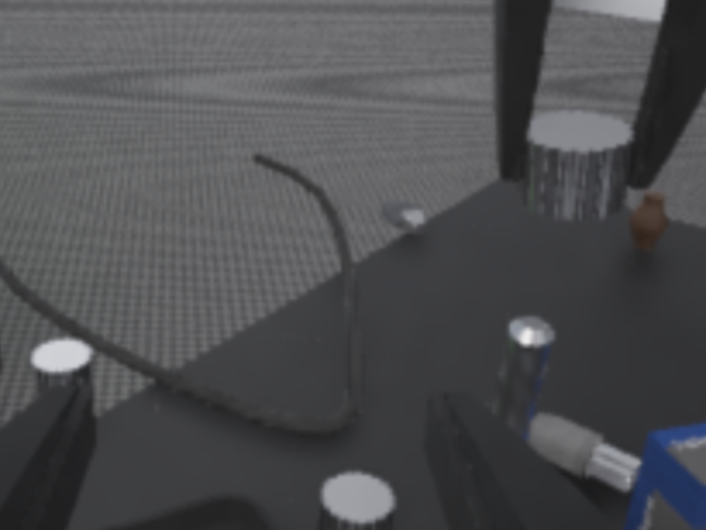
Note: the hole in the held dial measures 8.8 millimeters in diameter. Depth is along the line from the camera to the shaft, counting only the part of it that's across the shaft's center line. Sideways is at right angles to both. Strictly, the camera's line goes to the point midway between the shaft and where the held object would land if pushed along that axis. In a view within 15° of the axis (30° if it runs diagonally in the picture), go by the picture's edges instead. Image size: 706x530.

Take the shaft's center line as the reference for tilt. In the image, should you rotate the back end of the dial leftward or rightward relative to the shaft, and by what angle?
Rightward, 6.2°
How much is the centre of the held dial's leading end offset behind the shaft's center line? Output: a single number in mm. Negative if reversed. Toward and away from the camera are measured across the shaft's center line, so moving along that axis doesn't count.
49
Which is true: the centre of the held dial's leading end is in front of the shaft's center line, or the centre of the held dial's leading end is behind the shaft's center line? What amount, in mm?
49 mm behind
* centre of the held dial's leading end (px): [570, 197]
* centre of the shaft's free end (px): [532, 323]
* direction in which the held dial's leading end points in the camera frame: [0.09, 0.87, 0.49]
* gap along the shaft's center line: 2 mm
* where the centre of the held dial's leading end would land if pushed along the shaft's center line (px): [568, 204]
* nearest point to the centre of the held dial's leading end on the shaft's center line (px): [534, 315]
